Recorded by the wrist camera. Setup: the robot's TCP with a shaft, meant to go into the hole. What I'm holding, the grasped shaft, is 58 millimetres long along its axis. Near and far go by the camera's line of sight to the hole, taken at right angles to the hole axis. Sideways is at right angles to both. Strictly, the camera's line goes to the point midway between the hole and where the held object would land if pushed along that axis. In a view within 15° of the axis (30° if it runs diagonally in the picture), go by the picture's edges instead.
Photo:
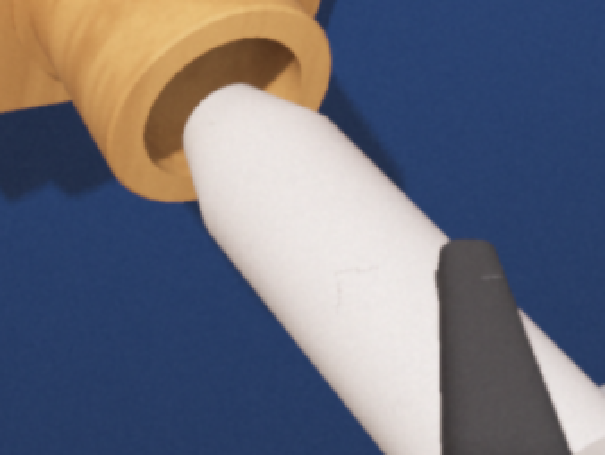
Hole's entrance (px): [224, 108]
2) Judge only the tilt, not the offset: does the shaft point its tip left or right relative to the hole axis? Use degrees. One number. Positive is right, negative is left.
-5
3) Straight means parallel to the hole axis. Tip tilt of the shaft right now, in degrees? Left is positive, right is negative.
+5°
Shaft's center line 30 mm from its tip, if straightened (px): [364, 328]
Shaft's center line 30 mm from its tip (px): [379, 298]
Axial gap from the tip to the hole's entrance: 1 mm
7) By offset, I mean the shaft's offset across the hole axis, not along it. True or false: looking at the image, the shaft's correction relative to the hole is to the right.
True
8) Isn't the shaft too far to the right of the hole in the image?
No
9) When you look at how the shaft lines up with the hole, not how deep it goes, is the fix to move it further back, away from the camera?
No
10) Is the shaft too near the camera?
No
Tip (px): [225, 126]
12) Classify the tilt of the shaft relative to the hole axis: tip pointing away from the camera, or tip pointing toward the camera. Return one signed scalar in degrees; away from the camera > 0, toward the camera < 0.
+5
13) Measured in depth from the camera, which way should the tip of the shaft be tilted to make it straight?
Toward the camera
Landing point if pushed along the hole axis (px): [222, 121]
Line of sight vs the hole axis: 52°
